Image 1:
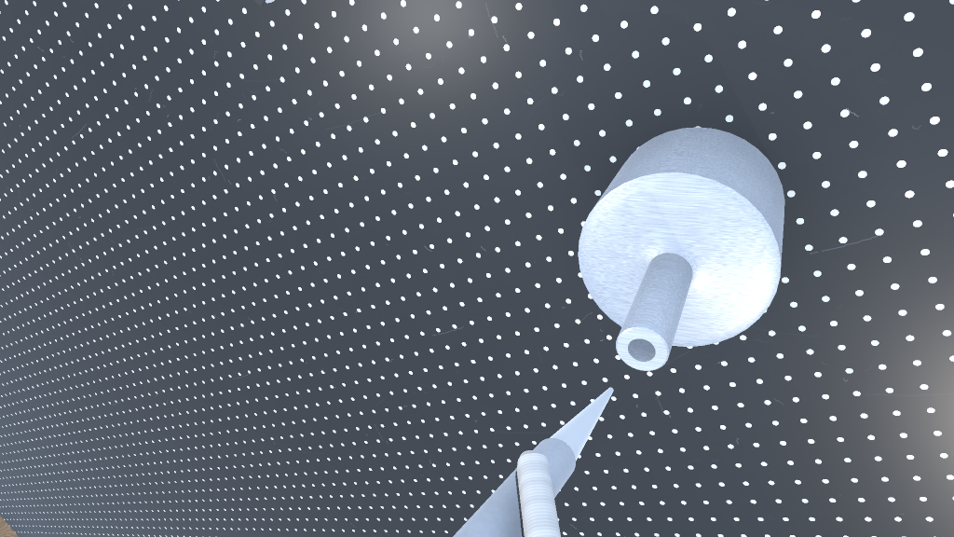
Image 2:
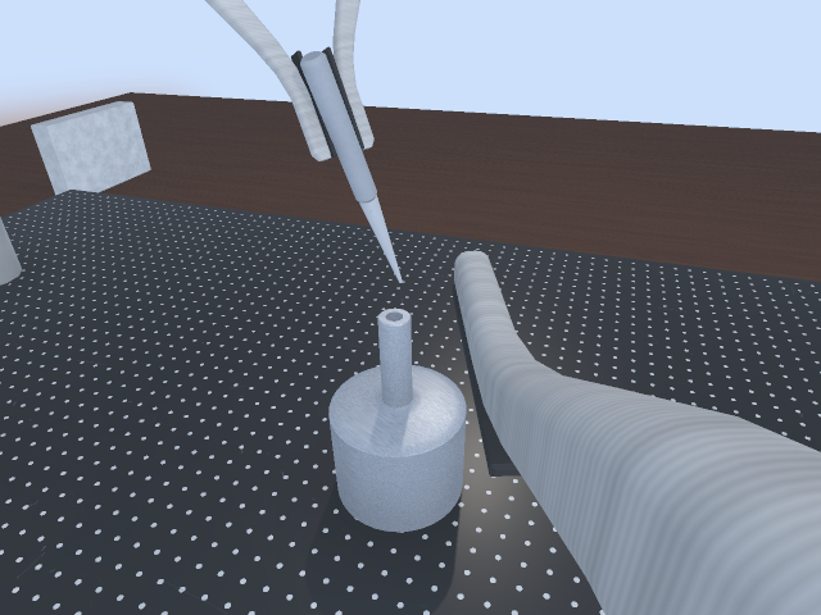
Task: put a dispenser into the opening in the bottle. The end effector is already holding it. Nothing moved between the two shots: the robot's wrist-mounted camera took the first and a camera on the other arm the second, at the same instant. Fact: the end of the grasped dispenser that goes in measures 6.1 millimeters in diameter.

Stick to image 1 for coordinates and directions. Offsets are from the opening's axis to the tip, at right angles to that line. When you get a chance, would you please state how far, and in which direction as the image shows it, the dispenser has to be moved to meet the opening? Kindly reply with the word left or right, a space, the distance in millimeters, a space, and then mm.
right 3.2 mm

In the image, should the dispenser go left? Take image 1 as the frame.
No

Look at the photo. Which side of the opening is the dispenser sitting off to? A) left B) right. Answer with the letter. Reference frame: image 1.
A

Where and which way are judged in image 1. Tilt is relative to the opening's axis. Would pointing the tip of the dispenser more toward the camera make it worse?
No

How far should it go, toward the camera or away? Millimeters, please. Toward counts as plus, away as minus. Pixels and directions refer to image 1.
+1.4 mm
